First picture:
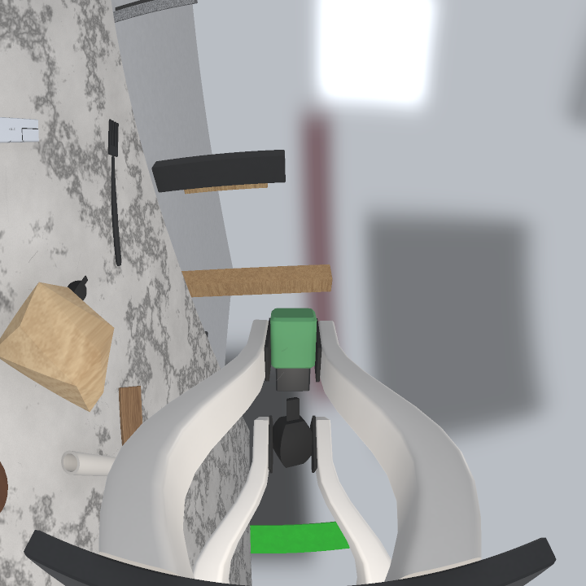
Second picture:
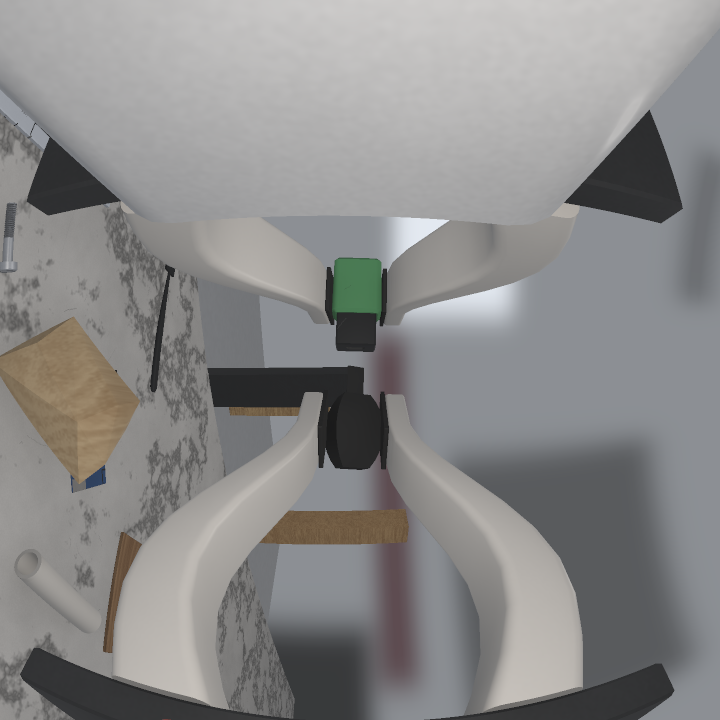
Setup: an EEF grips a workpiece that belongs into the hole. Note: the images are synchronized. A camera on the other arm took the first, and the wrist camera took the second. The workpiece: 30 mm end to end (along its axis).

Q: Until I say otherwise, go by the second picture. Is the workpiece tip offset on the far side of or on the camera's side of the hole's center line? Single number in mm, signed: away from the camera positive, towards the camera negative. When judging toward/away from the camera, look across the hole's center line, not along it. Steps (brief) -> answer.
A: The second picture: tip at [354, 367], hole at [355, 348]
The first picture: tip at [292, 398], hole at [292, 385]
Let g be the gap along the axis, d the offset away from the second picture's camera, and s the offset to the right in the second picture
s ≈ 0.0 mm
In the second picture it looks 5.7 mm out along the axis: 0.97 g + 0.25 d = 5.7
In the first picture it looks 5.0 mm out along the axis: 0.85 g - 0.53 d - 0.01 s = 5.0
Solving: g = 5.9 mm, d = 0.0 mm
=> 0.0

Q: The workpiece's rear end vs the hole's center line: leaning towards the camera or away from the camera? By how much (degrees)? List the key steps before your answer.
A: If it were straight, the workpiece would be seen about 78° from end-on
It's seen about 70° from end-on
Its rear end leans 78 - 70 = 8° towards the camera, so its tip points away from the camera
=> Towards, 8°
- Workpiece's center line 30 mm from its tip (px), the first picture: [291, 461]
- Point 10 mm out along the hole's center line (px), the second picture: [354, 380]
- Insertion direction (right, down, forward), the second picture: [0.02, -0.97, 0.22]
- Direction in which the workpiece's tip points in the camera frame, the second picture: [0.02, -0.93, 0.36]
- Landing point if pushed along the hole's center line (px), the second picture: [355, 348]
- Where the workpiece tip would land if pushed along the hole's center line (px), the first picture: [292, 385]
